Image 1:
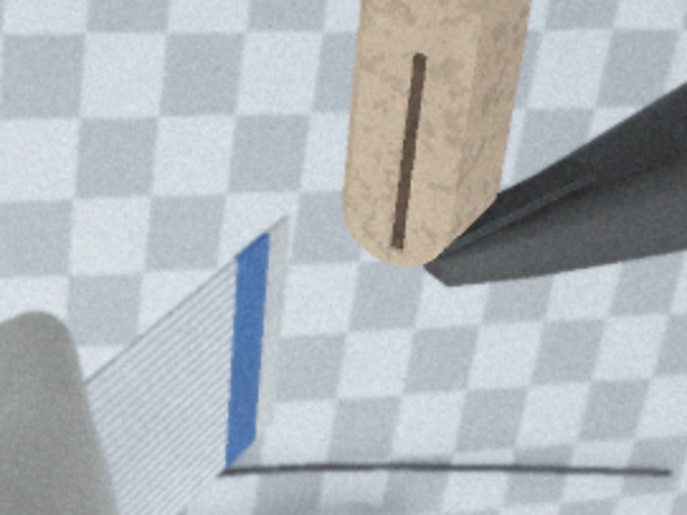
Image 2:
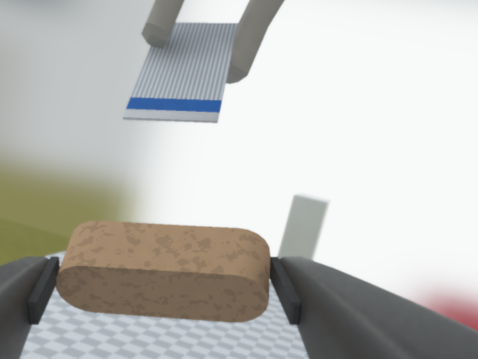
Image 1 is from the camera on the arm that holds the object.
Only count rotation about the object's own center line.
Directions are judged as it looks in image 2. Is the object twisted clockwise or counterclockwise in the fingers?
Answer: counterclockwise
